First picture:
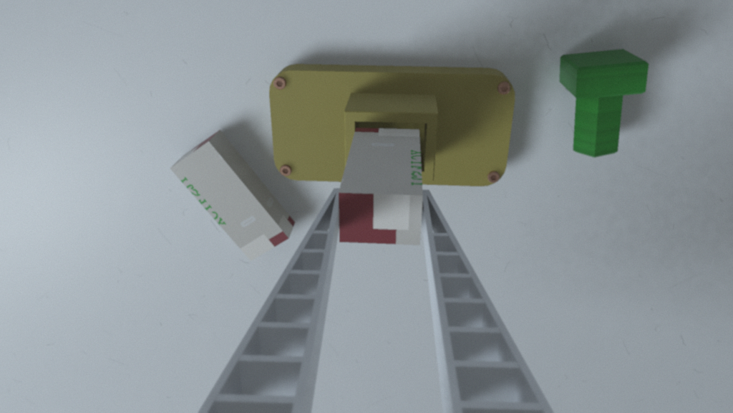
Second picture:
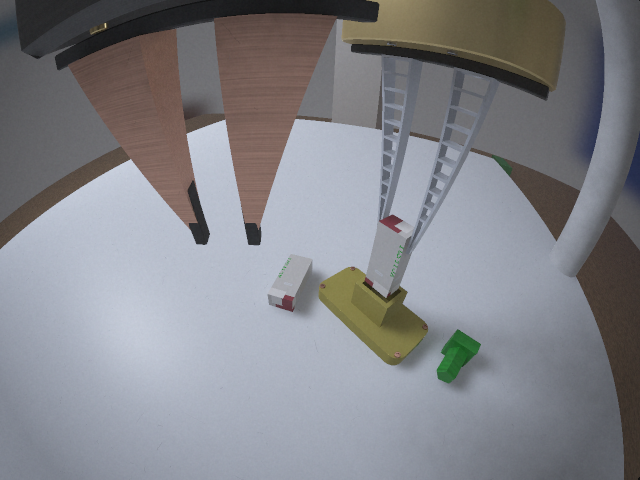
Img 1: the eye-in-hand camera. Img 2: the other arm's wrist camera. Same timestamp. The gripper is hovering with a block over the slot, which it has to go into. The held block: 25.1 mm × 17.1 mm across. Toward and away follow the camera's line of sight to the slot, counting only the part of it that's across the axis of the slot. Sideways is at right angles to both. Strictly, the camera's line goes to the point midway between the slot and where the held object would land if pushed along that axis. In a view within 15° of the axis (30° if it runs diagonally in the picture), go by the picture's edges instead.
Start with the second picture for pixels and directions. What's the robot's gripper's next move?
It's lined up and straight, so push it straight in.
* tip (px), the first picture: [386, 148]
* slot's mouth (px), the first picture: [390, 147]
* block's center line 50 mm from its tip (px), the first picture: [381, 203]
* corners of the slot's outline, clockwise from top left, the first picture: [354, 121], [427, 123], [424, 171], [354, 169]
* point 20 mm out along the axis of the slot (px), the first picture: [388, 165]
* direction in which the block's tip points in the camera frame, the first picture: [0.07, -0.45, 0.89]
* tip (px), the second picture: [381, 284]
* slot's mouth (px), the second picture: [382, 287]
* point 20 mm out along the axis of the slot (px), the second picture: [387, 270]
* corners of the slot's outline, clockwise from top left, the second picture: [361, 283], [377, 272], [401, 291], [386, 303]
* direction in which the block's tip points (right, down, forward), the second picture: [-0.03, 0.79, 0.61]
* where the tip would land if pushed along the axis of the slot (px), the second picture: [381, 286]
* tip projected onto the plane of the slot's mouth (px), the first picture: [387, 146]
